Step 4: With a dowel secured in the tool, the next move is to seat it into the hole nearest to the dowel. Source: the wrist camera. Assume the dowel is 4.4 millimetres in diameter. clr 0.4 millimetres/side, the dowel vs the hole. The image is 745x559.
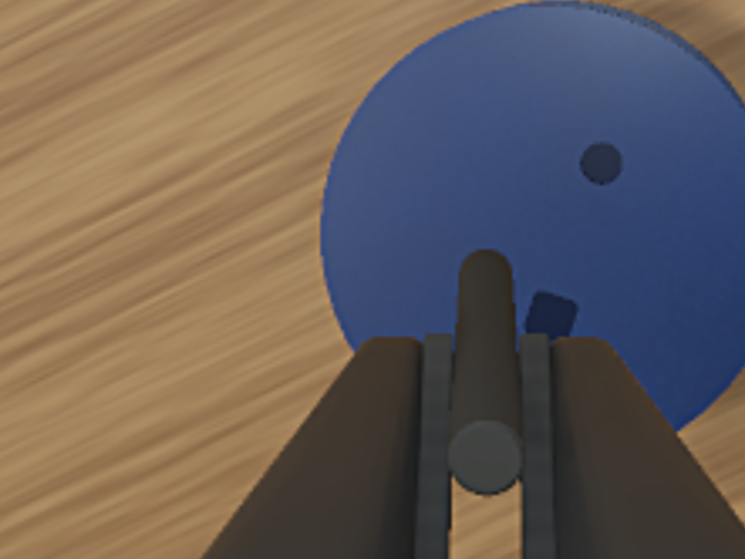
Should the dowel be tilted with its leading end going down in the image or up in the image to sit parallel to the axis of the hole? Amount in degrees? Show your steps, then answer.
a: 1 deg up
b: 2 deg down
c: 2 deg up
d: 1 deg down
Leading end at [485, 274]
50 mm back along its center line: [486, 445]
If it were straight, that would be at [399, 413]
The difference has a component of 31.3 px down in the image
At about 17.32 px/mm, that's 31.3 / 17.32 = 1.8 mm
Its back end leans asin(1.8 / 50) = 2° that way, so its leading end points up in the image
Answer: b

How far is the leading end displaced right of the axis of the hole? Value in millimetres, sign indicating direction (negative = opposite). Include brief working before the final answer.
Leading end at [485, 274], hole at [601, 163]
Gap along the axis ≈ 87.1 mm
Pushed straight in, it lands at [557, 160]
Its miss has a component of 44.4 px left
Scale that way ≈ 8.28 px/mm
Offset = 44.4 / 8.28 = 5.4 mm
Answer: -5.4

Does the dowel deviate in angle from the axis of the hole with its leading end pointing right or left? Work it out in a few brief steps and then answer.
Leading end at [485, 274]
50 mm back along its center line: [486, 445]
If it were straight, that would be at [399, 413]
The difference has a component of 87.0 px right
At about 17.35 px/mm, that's 87.0 / 17.35 = 5.0 mm
Its back end leans asin(5.0 / 50) = 6° that way, so its leading end points left
Answer: Left

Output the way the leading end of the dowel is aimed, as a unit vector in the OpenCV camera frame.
[0.00, -0.07, 1.00]

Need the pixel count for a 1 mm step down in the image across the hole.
8.3

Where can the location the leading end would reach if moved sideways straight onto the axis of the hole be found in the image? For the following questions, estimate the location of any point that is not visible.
[552, 279]

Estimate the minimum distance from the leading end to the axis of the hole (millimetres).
5.4 mm
